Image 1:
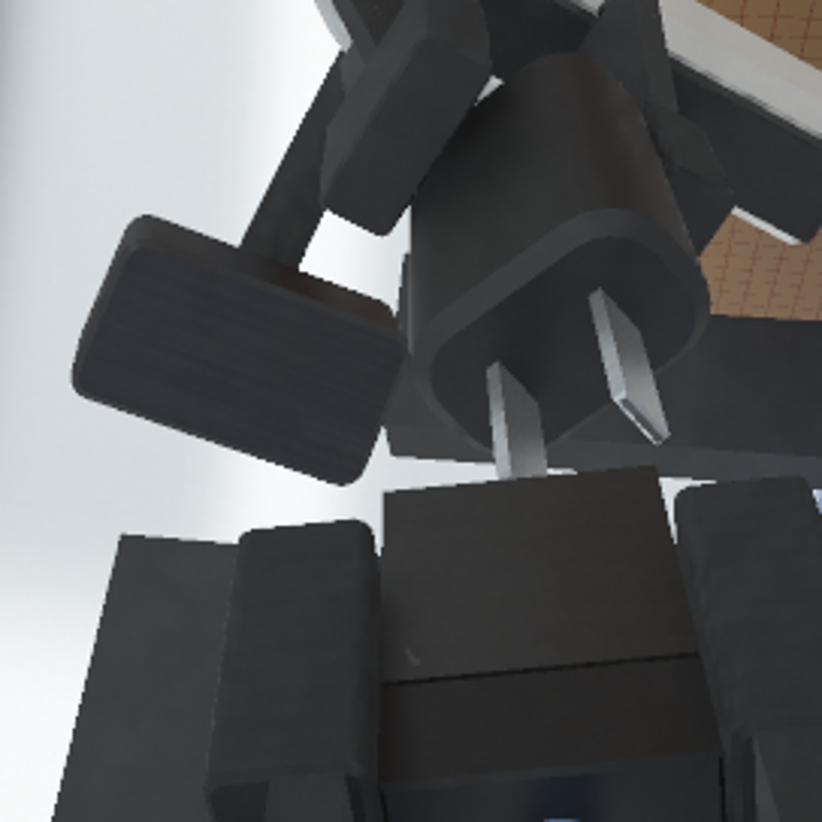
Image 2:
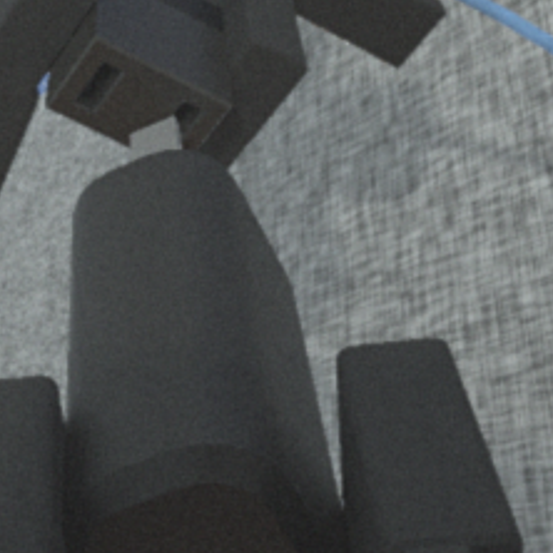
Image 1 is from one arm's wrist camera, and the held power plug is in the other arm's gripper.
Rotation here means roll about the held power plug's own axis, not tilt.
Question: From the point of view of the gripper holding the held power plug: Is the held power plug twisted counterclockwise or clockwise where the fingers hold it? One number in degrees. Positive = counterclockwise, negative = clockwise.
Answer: 20
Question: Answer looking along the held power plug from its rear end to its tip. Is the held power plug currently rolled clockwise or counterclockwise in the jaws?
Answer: counterclockwise
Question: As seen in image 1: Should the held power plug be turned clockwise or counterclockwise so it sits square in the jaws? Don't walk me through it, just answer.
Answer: counterclockwise
